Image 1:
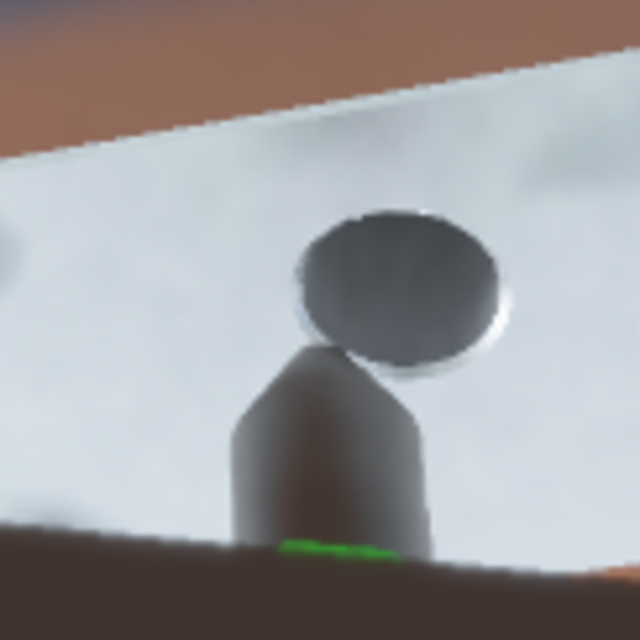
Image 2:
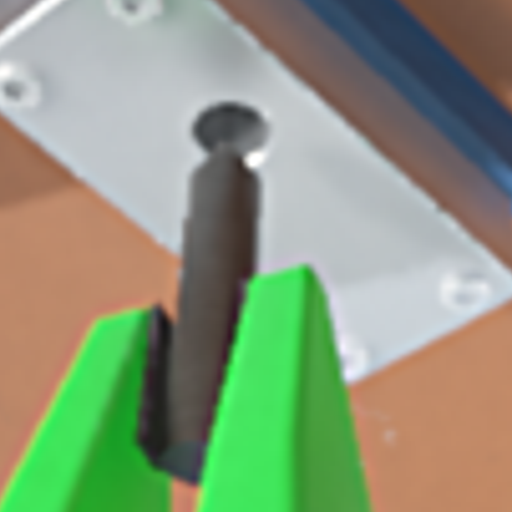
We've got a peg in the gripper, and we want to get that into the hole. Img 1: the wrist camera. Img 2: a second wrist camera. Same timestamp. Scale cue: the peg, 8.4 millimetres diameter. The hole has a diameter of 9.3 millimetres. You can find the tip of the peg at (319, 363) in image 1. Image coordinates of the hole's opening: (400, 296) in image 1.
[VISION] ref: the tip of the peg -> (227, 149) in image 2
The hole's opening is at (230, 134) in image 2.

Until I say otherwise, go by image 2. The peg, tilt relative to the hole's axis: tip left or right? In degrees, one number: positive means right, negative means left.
0

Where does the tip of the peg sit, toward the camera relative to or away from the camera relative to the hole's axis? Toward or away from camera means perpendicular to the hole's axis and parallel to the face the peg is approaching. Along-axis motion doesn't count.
toward

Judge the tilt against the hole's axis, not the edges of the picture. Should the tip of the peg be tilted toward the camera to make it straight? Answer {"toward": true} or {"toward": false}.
{"toward": false}

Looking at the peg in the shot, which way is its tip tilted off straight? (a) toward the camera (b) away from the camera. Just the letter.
a
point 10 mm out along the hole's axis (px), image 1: (391, 447)
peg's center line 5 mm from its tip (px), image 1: (325, 447)
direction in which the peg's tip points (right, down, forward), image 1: [-0.03, -0.57, 0.82]
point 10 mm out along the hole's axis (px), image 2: (226, 194)
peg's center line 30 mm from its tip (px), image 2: (211, 389)
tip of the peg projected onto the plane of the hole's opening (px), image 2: (230, 110)
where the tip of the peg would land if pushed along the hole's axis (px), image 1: (328, 264)

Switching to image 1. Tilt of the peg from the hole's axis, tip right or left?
left

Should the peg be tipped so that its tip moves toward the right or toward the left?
Its tip should move toward the right.

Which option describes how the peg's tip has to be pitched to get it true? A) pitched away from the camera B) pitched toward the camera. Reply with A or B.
A
